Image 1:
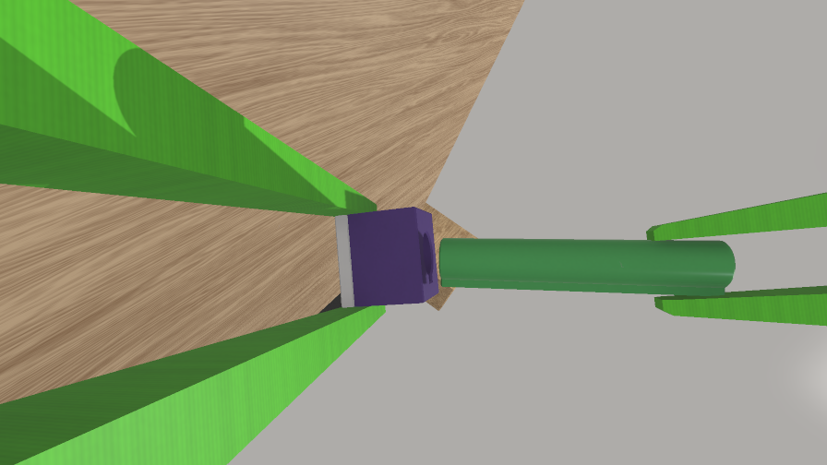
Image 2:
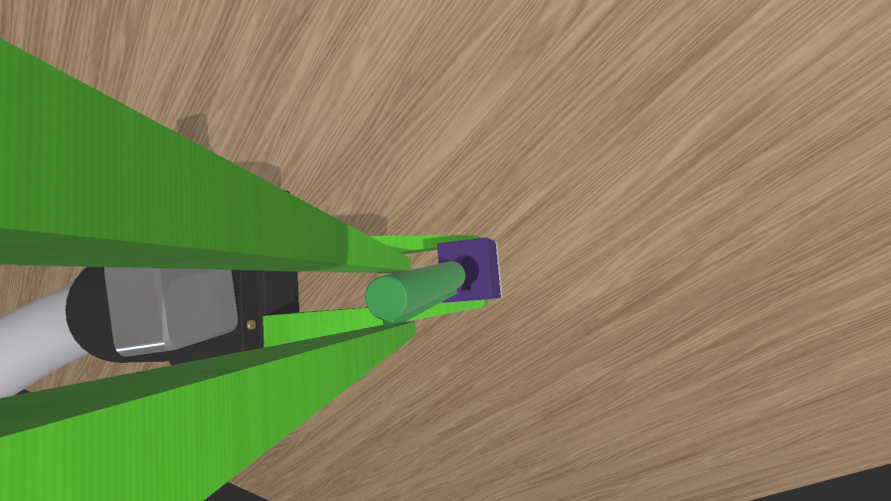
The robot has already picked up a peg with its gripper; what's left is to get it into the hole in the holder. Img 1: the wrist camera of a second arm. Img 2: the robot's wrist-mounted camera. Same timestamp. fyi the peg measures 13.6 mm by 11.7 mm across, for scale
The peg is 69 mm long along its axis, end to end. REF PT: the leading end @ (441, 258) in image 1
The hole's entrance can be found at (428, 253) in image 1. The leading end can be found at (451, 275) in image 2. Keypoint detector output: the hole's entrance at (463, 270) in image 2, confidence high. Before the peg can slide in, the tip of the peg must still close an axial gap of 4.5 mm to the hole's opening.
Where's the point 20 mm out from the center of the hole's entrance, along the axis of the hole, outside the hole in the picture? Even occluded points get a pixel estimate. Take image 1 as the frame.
(497, 247)

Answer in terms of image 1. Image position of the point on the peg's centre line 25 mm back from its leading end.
(534, 260)

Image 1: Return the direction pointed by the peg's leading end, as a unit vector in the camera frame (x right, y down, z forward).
[-0.98, -0.01, 0.21]

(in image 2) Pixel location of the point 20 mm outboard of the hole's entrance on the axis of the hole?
(449, 269)

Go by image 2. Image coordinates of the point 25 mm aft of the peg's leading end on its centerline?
(434, 281)

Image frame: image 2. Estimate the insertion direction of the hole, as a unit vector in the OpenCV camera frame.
[0.31, 0.07, 0.95]

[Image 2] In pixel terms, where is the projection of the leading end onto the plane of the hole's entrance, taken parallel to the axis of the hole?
(455, 275)

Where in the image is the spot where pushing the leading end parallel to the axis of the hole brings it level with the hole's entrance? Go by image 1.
(426, 260)

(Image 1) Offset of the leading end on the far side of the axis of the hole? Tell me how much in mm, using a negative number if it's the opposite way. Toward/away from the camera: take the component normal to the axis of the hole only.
-4

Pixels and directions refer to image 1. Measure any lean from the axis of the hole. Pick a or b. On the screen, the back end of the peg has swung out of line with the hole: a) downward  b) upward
a

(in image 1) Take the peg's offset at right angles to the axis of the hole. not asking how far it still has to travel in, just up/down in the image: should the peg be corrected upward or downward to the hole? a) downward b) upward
b

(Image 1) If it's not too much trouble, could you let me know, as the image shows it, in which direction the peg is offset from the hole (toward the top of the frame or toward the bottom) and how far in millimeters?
Toward the bottom of the frame, 2 mm

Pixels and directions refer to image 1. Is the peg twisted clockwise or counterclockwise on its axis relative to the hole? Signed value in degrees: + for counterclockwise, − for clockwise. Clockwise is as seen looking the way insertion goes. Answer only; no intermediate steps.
0.0

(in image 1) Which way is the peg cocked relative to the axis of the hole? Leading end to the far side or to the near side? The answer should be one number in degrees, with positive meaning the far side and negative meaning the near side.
-2.4

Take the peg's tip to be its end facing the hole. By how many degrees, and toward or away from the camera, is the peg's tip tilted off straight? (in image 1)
2.4 degrees, toward the camera.

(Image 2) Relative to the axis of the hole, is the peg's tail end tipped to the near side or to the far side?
Near side

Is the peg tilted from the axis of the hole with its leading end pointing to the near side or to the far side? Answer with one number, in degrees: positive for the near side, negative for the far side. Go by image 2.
-3.2

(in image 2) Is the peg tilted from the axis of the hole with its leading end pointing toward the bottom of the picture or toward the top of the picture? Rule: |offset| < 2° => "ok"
Up

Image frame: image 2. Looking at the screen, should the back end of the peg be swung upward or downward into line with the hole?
upward
